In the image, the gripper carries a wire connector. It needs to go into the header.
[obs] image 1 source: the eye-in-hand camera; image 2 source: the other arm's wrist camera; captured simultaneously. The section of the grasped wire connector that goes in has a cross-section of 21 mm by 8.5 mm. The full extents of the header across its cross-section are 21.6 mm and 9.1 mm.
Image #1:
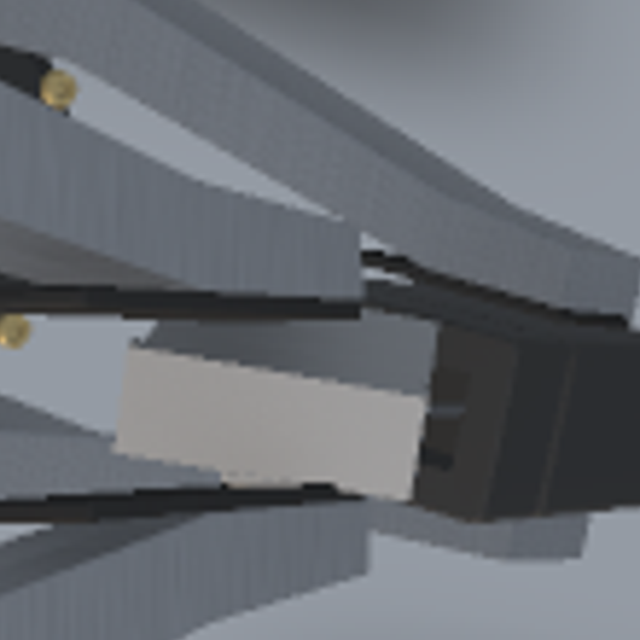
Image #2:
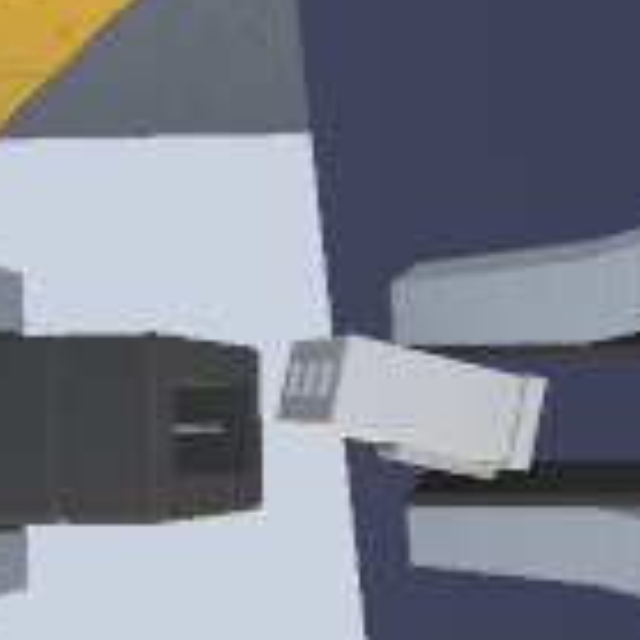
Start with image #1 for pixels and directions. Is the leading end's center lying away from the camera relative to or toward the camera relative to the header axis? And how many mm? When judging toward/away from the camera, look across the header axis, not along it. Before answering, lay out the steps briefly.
Image #1: leading end at (309, 344), header at (362, 394)
Image #2: leading end at (309, 379), header at (213, 428)
Let g be the gap along the axis, d the offset away from image #1's camera, and s the offset downward in image #1
s ≈ -4.4 mm
In image #1 it looks 4.4 mm out along the axis: 0.59 g + 0.81 d + 0.01 s = 4.4
In image #2 it looks 9.3 mm out along the axis: 0.94 g - 0.34 d + 0.07 s = 9.3
Solving: g = 9.7 mm, d = -1.6 mm
=> Toward, 1.6 mm
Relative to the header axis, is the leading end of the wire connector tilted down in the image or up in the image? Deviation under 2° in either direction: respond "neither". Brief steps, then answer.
Leading end at (309, 344)
10 mm back along its center line: (291, 382)
If it were straight, that would be at (232, 341)
The difference has a component of 40.0 px down in the image
At about 12.05 px/mm, that's 40.0 / 12.05 = 3.3 mm
Its tail end leans asin(3.3 / 10) = 19° that way, so its leading end points up in the image
=> Up
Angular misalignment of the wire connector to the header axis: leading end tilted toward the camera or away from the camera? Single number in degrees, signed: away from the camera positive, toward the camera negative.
29
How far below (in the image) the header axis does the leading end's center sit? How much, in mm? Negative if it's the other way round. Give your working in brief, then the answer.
Leading end at (309, 344), header at (362, 394)
Gap along the axis ≈ 9.7 mm
Pushed straight in, it lands at (377, 347)
Its miss has a component of 48.0 px up in the image
Scale that way ≈ 10.89 px/mm
Offset = 48.0 / 10.89 = 4.4 mm
=> -4.4
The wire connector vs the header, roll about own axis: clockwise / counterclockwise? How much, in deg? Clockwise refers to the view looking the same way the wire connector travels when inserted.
Clockwise, 2°
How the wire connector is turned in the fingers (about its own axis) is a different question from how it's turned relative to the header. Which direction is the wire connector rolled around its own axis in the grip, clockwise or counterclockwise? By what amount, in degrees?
Clockwise, 12°
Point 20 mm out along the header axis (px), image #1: (213, 394)
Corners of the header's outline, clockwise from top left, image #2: (171, 378), (249, 385), (250, 472), (172, 477)
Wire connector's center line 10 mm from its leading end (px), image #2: (404, 402)
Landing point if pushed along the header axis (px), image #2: (214, 381)
